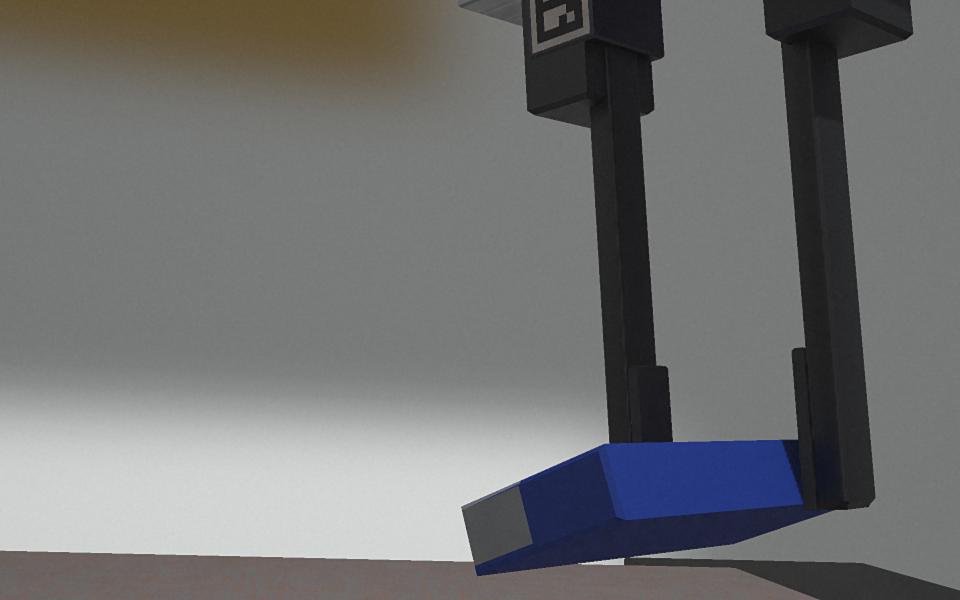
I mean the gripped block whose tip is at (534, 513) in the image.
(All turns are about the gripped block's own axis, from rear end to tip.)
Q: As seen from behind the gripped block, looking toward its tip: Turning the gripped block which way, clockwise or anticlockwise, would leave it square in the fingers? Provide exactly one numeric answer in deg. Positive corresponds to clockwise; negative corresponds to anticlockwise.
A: -16

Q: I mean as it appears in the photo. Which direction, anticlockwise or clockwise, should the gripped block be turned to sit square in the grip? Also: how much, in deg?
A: clockwise, 16°

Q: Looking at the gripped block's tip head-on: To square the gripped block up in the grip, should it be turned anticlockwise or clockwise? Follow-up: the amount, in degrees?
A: clockwise, 16°

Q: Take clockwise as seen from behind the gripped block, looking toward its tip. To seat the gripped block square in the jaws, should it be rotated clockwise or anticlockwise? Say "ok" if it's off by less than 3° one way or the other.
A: anticlockwise
